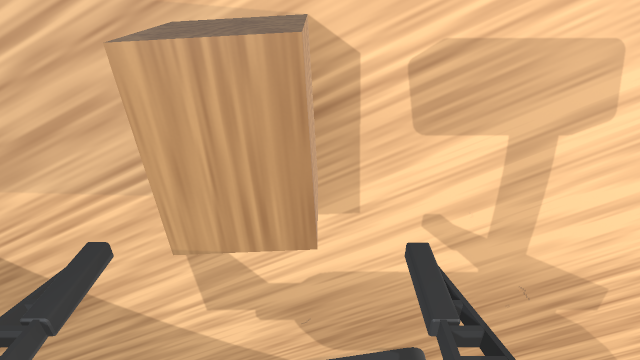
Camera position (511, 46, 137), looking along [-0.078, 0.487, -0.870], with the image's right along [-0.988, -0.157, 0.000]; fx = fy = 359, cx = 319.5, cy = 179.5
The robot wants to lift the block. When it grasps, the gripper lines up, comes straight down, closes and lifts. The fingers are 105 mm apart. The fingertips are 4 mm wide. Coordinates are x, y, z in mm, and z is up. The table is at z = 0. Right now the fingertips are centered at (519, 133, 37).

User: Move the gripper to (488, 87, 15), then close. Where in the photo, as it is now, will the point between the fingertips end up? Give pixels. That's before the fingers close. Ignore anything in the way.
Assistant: (364, 120)

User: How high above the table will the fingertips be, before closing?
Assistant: 15 mm

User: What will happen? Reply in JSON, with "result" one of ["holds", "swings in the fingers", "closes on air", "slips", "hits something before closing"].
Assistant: {"result": "hits something before closing"}

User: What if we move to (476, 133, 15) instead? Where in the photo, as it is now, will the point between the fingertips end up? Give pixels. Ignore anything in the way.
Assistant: (368, 227)
